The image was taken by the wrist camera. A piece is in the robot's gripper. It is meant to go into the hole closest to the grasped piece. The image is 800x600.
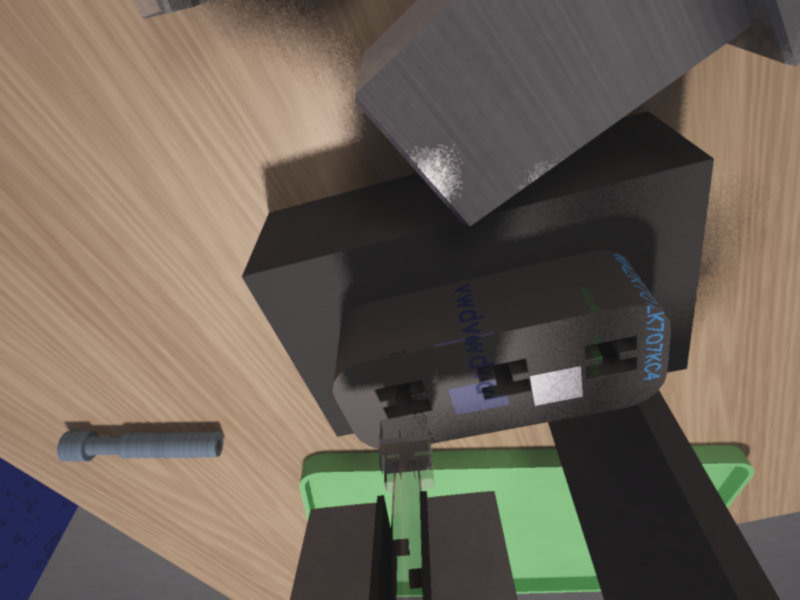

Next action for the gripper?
Twist the piece 8° counterclockwise, as seen from its rear end. Shift the piece 2.0 mm to the near side. Then guide it straight in.

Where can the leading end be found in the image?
(406, 431)

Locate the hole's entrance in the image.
(404, 400)

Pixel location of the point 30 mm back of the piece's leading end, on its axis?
(409, 557)

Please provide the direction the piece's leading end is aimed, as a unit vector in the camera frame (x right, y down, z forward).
[-0.02, -0.58, 0.81]

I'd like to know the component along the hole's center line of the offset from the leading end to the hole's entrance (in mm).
7.9 mm

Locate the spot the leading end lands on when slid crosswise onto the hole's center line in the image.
(405, 426)

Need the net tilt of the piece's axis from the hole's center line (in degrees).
2°
